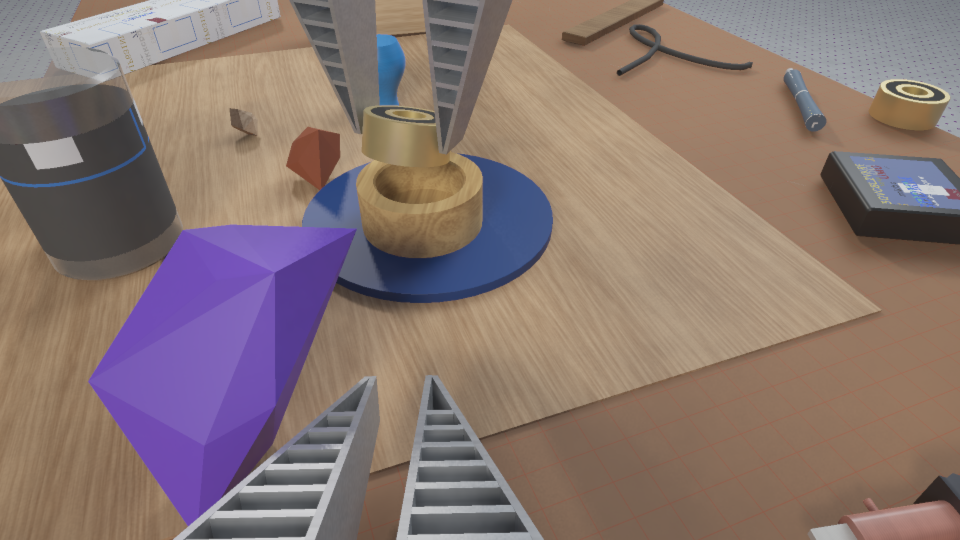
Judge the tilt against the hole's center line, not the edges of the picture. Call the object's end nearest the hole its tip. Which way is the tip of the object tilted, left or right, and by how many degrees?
Left, 9 degrees
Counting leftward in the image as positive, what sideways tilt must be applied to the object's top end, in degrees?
9°
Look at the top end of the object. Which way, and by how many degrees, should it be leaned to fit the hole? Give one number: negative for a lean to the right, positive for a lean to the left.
+9°
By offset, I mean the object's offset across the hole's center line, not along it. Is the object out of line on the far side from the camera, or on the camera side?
On the far side from the camera, 3 mm.
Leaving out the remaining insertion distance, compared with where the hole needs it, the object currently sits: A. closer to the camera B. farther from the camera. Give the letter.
B
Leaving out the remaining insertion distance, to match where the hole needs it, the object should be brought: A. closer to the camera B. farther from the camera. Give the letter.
A
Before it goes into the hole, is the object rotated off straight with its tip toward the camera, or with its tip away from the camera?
It's rotated with its tip toward the camera.
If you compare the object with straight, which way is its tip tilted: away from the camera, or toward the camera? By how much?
Toward the camera, 14 degrees
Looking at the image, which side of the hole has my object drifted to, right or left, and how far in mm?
Left, 5 mm
